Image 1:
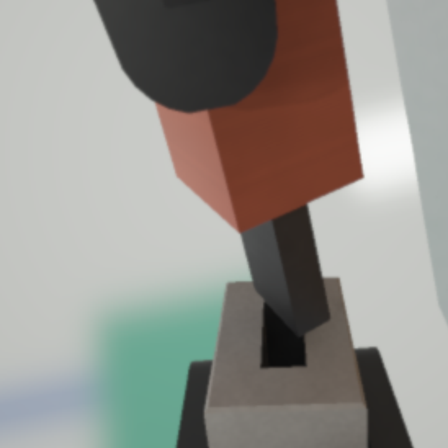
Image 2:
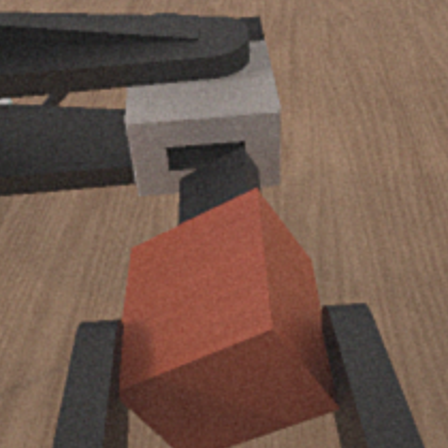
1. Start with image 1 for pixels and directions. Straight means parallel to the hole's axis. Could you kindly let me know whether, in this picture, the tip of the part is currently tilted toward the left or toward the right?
The tip is tilted toward the right.

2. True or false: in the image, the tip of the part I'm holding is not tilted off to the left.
True

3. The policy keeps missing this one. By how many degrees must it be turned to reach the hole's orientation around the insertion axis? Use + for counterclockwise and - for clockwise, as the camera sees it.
-28.5°

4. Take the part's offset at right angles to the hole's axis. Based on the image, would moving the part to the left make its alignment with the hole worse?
No

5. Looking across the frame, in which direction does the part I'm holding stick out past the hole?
To the right.

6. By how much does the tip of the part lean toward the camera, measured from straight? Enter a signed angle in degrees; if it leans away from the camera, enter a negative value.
-2.2°

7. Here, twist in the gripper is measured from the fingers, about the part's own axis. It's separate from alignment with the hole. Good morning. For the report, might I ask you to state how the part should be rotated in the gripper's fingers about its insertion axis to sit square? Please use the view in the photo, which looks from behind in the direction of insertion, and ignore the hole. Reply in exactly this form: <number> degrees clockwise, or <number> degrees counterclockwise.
28.4 degrees clockwise

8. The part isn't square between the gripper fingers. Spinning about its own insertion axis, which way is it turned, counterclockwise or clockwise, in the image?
counterclockwise

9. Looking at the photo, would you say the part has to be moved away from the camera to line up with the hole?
No

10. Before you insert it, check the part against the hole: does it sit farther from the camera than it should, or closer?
Farther
